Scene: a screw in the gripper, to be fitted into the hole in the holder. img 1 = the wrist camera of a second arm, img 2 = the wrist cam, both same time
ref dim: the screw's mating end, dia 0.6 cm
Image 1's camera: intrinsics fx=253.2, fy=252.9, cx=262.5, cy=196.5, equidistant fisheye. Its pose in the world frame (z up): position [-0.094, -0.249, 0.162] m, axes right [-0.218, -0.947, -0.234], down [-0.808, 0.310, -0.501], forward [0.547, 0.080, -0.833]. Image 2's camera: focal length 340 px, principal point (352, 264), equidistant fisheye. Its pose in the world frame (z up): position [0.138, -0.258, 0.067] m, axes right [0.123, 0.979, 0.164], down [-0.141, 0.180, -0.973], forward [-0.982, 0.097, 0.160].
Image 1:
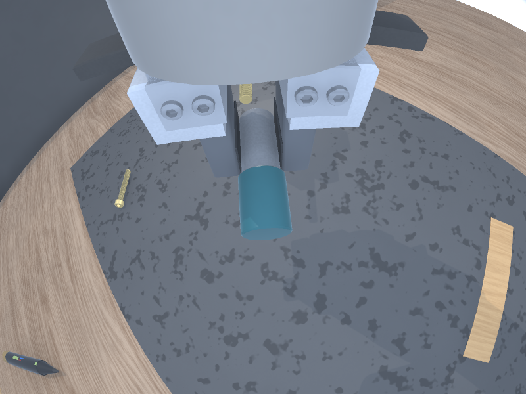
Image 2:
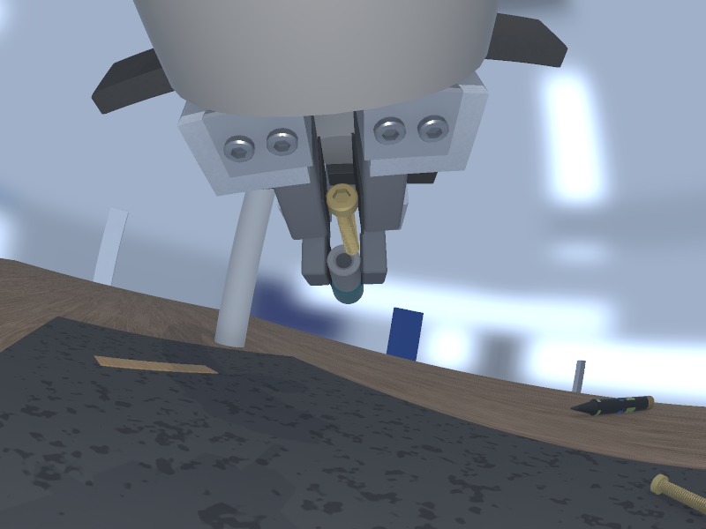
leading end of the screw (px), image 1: (245, 99)
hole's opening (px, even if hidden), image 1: (256, 119)
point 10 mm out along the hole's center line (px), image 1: (255, 102)
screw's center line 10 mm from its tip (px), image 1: (245, 85)
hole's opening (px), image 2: (343, 259)
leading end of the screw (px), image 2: (352, 248)
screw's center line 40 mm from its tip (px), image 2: (342, 201)
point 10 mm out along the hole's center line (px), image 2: (342, 251)
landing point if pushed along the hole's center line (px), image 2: (352, 259)
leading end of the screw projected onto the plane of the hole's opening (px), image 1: (247, 119)
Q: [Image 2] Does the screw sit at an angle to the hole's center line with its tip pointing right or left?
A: right
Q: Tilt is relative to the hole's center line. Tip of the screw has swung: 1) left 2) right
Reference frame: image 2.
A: 2
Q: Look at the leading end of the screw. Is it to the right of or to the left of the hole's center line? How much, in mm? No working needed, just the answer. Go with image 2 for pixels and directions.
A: right, 4 mm
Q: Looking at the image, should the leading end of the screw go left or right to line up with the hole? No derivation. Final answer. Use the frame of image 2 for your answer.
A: left
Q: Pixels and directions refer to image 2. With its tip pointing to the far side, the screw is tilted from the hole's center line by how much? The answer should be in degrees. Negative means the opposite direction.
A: 1
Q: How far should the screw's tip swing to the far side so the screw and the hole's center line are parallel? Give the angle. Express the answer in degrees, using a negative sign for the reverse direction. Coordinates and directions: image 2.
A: -1
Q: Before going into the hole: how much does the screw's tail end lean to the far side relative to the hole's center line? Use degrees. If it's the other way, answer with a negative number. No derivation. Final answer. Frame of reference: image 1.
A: 1
